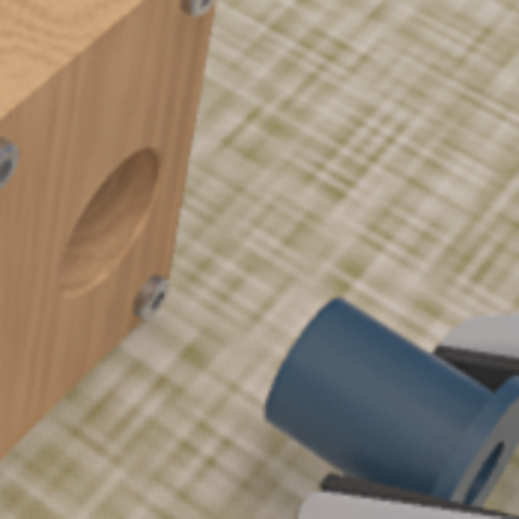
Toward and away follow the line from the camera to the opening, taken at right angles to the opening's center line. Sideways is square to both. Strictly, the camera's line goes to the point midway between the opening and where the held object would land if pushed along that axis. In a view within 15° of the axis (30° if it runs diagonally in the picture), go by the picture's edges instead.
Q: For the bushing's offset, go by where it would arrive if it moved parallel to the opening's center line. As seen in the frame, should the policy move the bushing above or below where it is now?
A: Above
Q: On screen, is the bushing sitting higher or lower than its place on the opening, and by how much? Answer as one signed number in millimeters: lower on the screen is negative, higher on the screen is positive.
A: -1.0 mm
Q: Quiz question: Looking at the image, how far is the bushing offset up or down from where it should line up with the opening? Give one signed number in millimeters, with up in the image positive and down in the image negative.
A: -1.0 mm
